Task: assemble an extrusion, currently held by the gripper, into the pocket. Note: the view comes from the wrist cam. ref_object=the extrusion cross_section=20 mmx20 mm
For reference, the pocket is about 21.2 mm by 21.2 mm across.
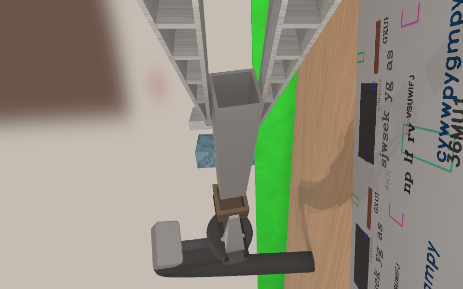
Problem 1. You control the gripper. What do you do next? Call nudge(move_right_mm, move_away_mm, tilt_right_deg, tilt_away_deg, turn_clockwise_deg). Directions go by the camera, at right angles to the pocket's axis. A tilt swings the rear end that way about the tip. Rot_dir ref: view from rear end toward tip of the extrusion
nudge(-0.1, -0.5, 0, 0, 0)

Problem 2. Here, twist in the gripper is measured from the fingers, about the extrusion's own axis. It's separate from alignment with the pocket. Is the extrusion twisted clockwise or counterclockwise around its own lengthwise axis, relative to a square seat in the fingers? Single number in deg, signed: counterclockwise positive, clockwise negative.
+9
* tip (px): x=231, y=185
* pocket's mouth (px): x=230, y=196
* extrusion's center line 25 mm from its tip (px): x=231, y=172
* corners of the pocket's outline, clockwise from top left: x=216, y=187, x=240, y=183, x=244, y=206, x=220, y=210
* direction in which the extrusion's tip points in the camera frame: [-0.03, 0.48, 0.88]
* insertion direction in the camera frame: [-0.03, 0.48, 0.88]
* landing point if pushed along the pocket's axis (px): x=230, y=196
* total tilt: 0 deg
